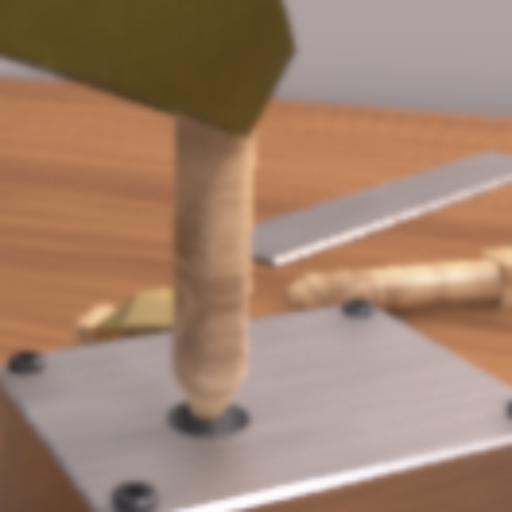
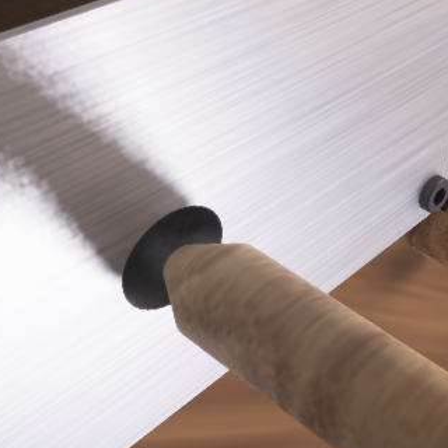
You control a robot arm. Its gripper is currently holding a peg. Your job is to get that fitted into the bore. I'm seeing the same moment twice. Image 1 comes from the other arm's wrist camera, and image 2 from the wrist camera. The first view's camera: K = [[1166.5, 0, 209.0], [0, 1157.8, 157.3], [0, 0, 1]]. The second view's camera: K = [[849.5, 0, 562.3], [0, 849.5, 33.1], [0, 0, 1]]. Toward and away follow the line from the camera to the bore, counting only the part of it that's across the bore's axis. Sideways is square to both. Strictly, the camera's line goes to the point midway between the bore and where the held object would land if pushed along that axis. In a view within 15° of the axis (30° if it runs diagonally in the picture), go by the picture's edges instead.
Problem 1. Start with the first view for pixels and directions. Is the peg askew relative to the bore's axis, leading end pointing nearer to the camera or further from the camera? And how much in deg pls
0°

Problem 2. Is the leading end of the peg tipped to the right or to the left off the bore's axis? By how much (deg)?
0°

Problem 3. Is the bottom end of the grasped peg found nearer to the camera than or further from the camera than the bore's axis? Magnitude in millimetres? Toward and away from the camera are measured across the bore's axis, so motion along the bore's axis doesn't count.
nearer, 0.1 mm

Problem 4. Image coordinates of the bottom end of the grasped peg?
x=207, y=411

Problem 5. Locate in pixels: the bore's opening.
x=207, y=418

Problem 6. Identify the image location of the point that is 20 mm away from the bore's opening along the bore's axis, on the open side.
x=210, y=301

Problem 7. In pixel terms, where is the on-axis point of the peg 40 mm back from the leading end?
x=213, y=172

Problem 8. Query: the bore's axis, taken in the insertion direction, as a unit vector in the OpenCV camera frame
[-0.02, 0.97, 0.23]

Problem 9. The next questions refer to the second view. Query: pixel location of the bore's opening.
x=174, y=257

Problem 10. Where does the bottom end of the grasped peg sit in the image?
x=181, y=263

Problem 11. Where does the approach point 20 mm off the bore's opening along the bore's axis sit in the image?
x=288, y=336

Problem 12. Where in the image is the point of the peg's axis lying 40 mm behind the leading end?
x=433, y=439

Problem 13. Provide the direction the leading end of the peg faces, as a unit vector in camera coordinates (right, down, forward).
[-0.84, -0.33, 0.44]

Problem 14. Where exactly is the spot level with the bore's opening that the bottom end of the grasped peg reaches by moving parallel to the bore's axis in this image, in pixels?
x=174, y=258

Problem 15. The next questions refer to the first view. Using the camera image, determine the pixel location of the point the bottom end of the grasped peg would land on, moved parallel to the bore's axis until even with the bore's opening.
x=207, y=418

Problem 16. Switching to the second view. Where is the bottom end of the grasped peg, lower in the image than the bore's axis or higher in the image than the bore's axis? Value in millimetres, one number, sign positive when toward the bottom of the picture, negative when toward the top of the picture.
0.1
